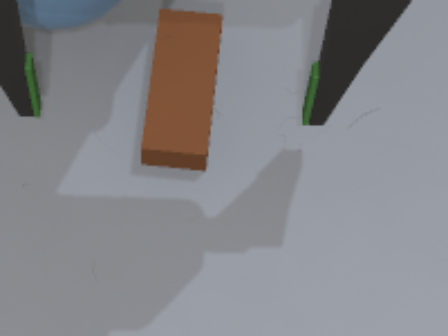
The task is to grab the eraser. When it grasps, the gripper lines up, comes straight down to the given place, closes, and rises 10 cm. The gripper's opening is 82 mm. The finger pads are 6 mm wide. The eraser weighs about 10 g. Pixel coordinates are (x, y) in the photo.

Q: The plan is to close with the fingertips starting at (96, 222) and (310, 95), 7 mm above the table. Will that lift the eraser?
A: No
